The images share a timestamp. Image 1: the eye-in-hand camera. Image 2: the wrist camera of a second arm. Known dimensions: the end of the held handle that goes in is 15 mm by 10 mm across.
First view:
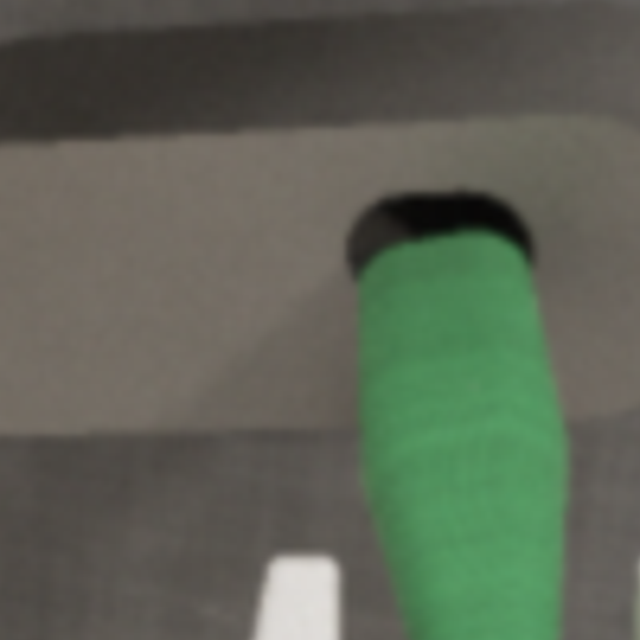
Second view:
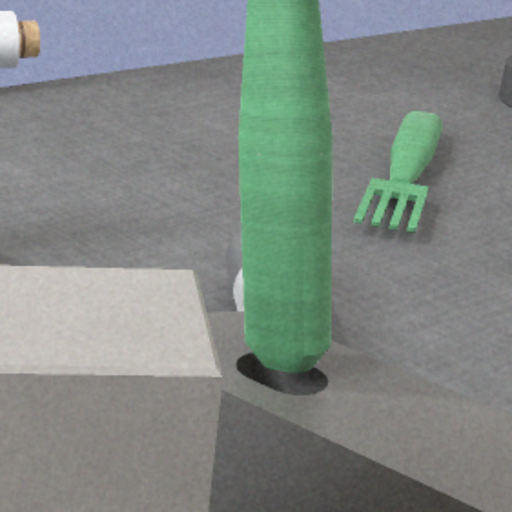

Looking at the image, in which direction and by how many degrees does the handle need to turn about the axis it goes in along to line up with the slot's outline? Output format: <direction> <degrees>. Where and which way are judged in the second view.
clockwise 4

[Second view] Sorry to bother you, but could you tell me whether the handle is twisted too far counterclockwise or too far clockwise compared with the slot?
Counterclockwise

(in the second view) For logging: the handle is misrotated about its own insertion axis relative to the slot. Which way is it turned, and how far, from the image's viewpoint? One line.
counterclockwise 4 degrees

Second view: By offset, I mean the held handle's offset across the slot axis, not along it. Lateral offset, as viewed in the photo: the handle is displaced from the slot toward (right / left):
Right

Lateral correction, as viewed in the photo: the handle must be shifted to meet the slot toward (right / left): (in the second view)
Left

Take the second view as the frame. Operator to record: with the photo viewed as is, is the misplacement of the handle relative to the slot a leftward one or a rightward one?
Rightward

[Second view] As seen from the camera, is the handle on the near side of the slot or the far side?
far

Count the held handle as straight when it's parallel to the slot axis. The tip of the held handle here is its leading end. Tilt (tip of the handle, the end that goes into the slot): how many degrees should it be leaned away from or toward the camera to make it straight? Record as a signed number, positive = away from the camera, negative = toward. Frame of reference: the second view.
5°

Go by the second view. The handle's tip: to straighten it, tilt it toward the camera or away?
Away, by 5°.

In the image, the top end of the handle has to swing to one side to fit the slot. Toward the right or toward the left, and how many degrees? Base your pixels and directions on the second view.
Toward the right, 8°
